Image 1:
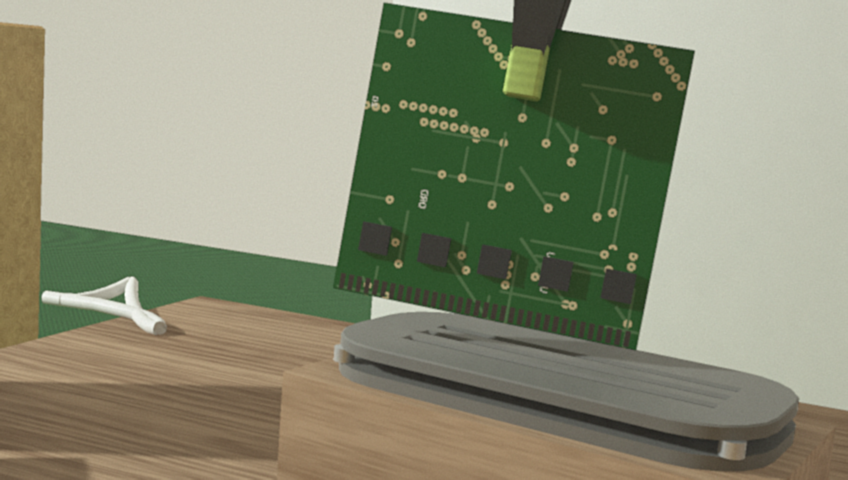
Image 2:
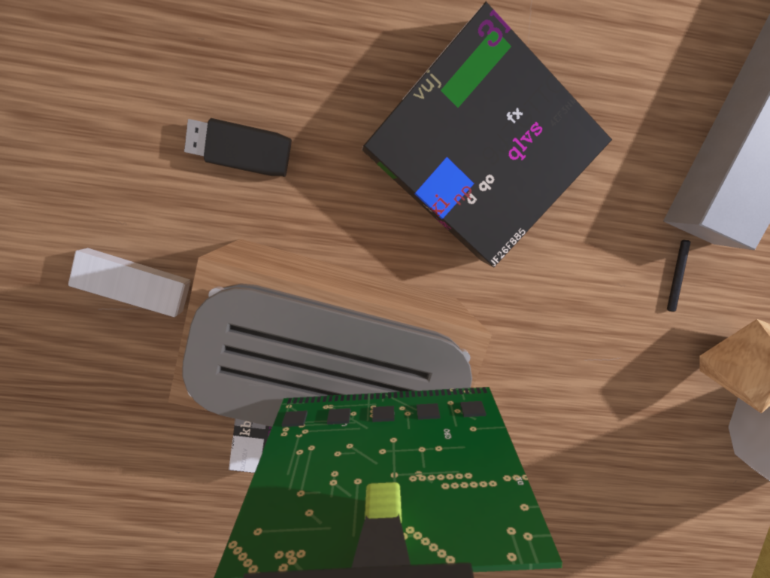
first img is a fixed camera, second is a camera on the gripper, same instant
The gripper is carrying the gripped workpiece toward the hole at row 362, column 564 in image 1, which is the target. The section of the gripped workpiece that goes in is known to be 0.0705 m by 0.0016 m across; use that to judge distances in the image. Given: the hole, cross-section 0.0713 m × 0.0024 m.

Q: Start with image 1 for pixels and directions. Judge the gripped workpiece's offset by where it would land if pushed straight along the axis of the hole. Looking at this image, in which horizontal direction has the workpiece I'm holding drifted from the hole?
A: To the left.
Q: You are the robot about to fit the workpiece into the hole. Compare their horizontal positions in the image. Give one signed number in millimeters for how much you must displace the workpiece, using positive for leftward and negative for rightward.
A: -19.3 mm
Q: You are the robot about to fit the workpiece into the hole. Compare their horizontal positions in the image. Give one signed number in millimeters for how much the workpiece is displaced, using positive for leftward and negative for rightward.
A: +19.3 mm
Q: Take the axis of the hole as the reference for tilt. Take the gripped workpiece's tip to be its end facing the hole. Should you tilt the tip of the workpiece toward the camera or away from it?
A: away
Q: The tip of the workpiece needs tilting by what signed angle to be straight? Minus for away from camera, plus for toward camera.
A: -5.5°
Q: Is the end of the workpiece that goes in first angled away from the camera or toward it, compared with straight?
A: toward
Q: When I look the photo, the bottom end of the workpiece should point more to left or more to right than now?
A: right
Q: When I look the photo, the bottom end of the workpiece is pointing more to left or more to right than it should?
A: left
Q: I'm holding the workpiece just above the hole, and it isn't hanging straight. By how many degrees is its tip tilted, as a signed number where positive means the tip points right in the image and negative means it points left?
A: -5.5°
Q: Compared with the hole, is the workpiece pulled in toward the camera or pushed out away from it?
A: Pushed out
